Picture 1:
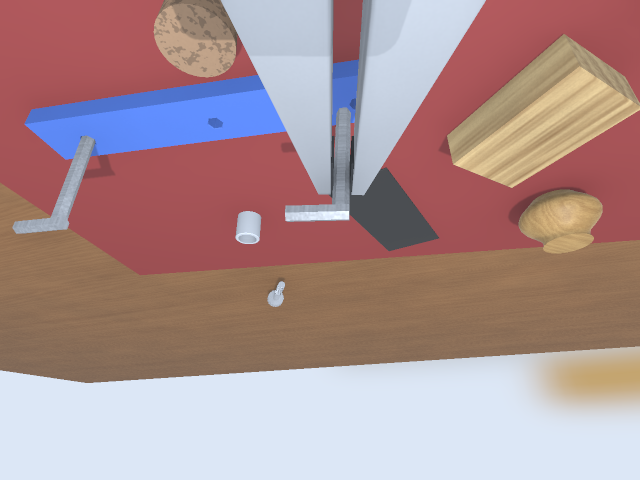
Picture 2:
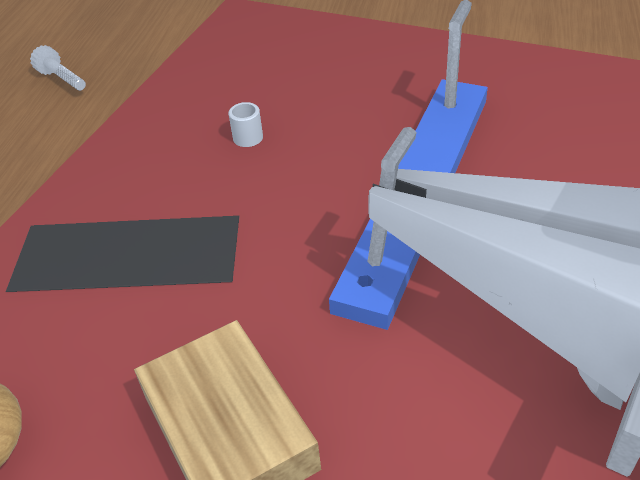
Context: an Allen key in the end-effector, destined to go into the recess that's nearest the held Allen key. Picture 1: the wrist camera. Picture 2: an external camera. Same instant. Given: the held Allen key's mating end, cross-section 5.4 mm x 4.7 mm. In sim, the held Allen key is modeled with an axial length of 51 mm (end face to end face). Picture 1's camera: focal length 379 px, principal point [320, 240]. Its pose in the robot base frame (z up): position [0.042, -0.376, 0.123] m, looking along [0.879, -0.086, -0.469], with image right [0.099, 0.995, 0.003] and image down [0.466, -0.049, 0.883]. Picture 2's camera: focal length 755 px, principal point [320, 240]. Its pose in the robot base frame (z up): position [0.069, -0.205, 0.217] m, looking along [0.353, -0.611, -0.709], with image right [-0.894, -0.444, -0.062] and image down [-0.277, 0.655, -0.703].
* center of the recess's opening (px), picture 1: [357, 104]
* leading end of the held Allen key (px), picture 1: [343, 112]
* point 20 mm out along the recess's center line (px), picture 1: [360, 144]
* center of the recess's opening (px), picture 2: [365, 280]
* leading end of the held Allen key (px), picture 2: [374, 262]
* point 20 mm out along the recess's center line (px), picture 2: [363, 242]
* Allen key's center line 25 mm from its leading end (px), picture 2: [382, 212]
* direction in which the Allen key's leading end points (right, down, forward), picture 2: [-0.06, 0.70, 0.71]
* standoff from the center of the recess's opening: 5 mm
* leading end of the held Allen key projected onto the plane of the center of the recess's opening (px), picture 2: [374, 271]
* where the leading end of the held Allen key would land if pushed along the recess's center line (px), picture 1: [343, 102]
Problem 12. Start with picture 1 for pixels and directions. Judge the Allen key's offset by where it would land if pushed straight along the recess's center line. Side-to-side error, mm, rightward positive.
-5 mm
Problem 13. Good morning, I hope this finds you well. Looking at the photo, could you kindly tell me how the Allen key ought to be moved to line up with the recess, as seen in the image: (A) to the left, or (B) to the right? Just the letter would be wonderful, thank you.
B
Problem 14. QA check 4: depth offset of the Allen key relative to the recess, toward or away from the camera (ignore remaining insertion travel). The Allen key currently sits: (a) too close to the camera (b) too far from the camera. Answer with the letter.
a
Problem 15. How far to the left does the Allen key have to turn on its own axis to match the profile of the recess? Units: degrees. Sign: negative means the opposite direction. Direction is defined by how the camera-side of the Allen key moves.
+3
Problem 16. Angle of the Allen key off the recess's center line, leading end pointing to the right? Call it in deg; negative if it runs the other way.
+3
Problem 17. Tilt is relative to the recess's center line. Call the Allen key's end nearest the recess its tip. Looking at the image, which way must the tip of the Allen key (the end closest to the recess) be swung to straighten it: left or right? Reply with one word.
left
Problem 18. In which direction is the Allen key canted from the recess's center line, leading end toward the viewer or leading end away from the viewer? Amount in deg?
6 degrees away
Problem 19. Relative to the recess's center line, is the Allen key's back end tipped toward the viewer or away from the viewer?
toward
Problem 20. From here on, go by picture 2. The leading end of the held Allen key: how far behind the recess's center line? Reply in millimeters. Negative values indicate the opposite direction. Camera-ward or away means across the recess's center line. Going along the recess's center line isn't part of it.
+4
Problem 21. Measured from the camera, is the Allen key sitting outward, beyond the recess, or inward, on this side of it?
Outward
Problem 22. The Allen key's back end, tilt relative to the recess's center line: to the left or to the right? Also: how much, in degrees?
7 degrees right
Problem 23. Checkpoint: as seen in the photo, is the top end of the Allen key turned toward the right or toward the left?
right
